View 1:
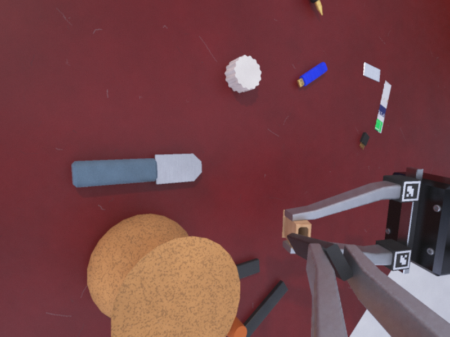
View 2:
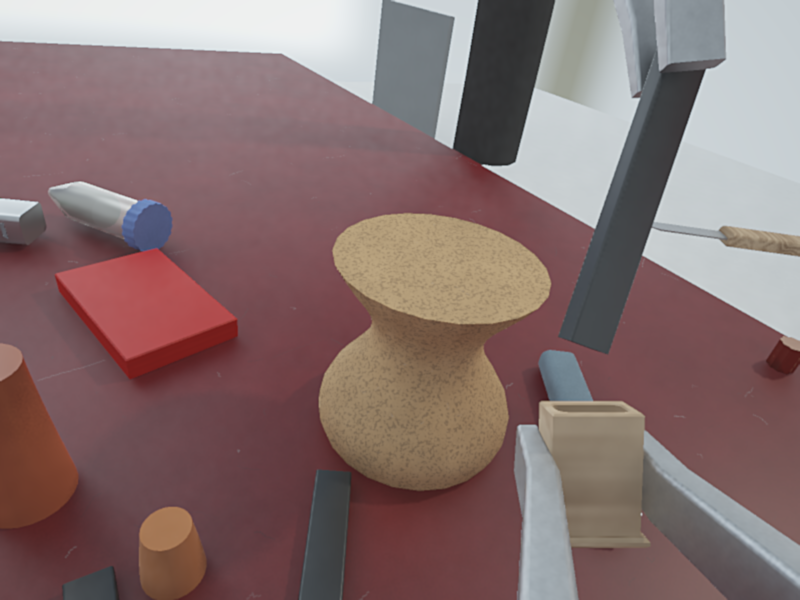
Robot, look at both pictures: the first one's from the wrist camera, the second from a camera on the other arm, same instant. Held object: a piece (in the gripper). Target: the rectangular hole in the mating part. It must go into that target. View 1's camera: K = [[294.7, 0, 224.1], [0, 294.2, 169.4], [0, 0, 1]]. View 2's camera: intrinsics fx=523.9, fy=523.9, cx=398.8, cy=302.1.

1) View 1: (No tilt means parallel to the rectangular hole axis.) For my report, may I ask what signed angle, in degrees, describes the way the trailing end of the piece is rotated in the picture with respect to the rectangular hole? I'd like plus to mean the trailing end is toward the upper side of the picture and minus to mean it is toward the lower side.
+19°
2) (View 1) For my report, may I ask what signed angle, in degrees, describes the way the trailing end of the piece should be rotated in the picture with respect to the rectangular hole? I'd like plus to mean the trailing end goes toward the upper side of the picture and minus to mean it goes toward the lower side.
-19°
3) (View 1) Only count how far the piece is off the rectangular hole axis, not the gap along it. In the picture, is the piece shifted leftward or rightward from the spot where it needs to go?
It's shifted leftward.
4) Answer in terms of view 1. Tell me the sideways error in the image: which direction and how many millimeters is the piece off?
Left, 9.5 mm
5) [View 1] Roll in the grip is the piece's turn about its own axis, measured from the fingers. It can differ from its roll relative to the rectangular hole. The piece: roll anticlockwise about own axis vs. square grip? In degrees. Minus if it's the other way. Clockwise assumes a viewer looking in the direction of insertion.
28
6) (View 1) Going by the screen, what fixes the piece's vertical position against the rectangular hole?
Bring it lower
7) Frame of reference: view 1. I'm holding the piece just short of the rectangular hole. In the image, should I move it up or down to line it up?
down
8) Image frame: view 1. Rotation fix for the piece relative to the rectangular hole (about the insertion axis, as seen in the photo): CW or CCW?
CW
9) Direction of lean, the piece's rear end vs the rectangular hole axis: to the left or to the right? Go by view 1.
left
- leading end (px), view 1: [294, 243]
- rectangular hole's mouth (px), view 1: [303, 238]
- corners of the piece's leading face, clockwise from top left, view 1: [286, 235], [293, 232], [303, 251], [296, 255]
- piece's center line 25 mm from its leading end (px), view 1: [304, 247]
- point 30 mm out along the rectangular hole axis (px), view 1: [319, 258]
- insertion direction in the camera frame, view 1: [-0.06, -0.18, 0.98]
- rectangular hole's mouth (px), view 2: [589, 407]
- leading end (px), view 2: [583, 345]
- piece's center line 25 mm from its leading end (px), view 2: [617, 246]
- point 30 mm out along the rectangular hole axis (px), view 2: [593, 271]
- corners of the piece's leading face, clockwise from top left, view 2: [555, 336], [571, 340], [610, 355], [593, 350]
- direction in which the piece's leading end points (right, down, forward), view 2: [-0.33, 0.95, 0.00]
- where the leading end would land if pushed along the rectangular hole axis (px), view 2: [581, 396]
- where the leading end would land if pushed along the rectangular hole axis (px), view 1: [289, 236]
